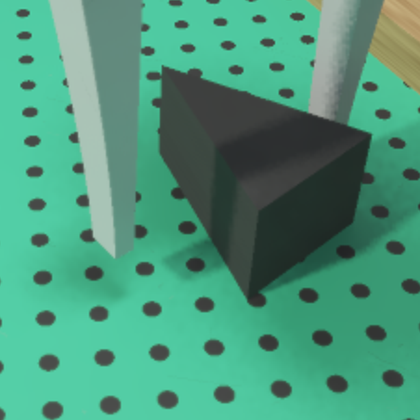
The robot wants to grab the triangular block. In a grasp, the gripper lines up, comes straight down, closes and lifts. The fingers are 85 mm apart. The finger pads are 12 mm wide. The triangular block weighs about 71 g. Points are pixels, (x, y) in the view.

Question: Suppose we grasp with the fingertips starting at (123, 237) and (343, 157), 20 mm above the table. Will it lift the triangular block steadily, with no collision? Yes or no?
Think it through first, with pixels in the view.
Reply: Way in: clear.
The fingers overlap it by 21 mm from their tips.
Width at the pads: 40 mm
Once gripped, the pads press on it about 20° from head-on.
Weight: about 71 g
Center of mass: (255, 178), 6 mm horizontally from the middle of where it's gripped
The pads can hold that.
Answer: Yes
